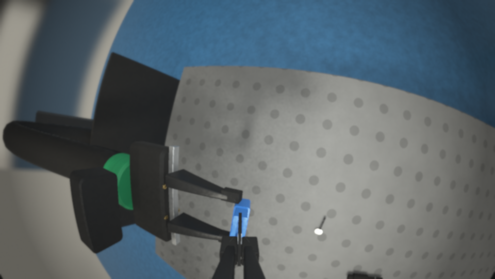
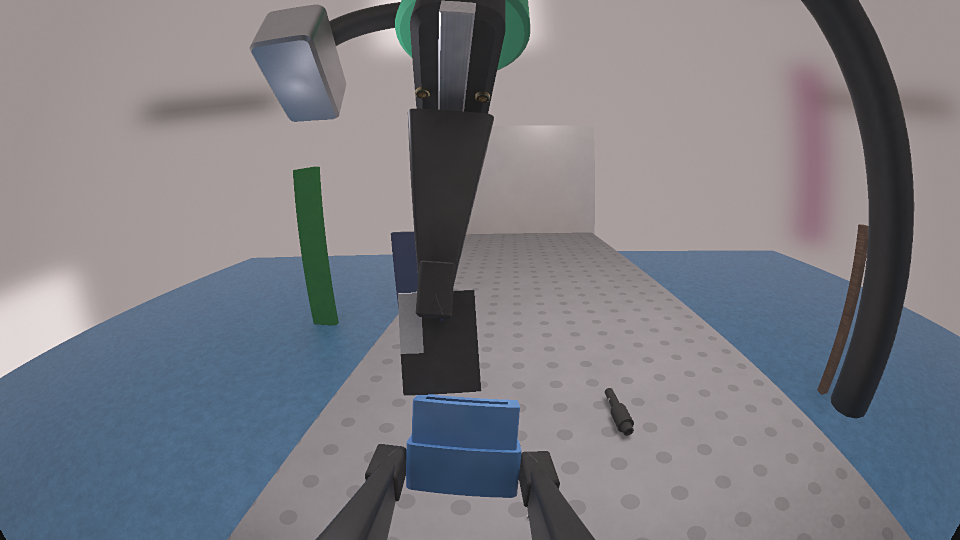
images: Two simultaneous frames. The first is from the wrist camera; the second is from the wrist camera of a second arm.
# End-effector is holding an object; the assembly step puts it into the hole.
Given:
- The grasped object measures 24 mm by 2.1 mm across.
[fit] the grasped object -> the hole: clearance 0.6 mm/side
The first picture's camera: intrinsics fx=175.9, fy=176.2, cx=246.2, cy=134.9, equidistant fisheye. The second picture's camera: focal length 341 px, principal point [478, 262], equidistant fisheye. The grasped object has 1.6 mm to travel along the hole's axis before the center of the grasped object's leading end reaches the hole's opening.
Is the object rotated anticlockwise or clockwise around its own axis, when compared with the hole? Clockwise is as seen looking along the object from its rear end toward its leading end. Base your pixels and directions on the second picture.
Anticlockwise
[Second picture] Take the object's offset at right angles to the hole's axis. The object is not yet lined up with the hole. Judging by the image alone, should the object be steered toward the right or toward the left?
Toward the right
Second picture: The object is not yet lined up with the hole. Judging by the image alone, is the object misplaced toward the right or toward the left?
Toward the left
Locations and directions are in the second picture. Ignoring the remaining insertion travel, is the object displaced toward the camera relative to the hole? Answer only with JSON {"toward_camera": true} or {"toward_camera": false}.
{"toward_camera": false}
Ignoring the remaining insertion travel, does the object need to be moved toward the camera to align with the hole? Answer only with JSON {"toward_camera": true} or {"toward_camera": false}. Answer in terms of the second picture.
{"toward_camera": true}
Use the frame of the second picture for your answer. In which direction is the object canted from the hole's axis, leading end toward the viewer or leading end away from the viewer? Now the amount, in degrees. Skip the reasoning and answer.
4 degrees toward
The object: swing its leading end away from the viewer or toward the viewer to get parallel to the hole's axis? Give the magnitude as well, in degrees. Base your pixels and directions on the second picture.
4 degrees away
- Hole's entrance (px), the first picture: [237, 233]
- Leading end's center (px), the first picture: [239, 227]
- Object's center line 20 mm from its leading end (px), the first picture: [239, 240]
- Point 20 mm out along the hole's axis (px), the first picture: [234, 250]
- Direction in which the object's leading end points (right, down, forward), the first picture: [-0.03, 0.06, 1.00]
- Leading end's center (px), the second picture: [442, 393]
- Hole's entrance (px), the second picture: [466, 401]
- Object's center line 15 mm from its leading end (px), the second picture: [439, 346]
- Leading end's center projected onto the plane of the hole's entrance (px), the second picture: [442, 398]
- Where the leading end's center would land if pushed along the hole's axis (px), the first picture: [240, 226]
